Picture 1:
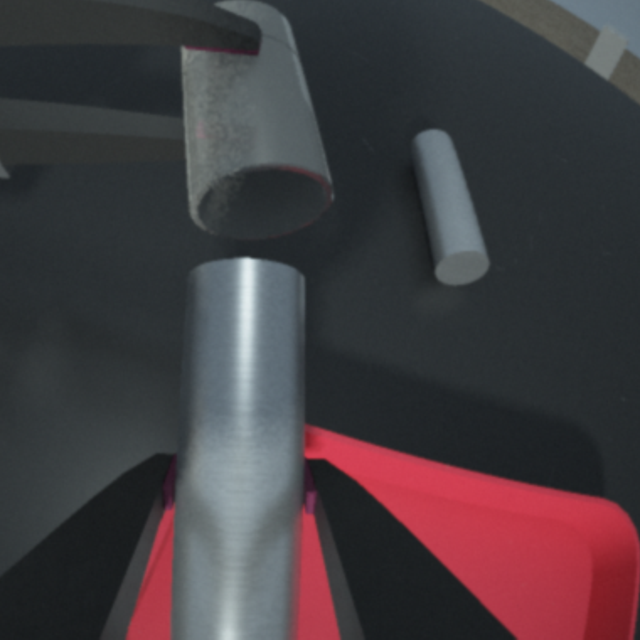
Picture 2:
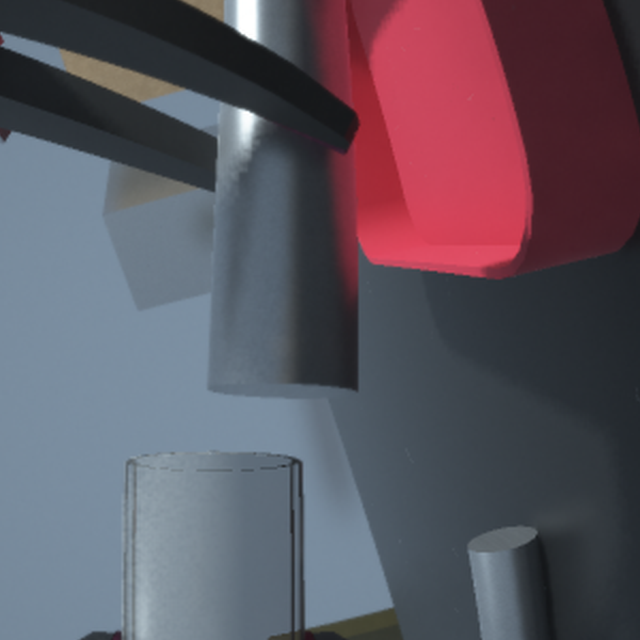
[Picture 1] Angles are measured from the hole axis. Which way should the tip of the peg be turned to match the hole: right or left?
Left

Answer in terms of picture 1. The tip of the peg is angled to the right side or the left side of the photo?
It is angled to the right side.

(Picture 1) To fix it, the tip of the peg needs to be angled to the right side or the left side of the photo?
It needs to be angled to the left side.

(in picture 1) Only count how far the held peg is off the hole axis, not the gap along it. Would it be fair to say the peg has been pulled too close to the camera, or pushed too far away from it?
pushed

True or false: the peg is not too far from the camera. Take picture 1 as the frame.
False

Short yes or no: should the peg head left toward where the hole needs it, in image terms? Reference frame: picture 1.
No

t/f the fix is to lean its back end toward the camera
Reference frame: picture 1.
true
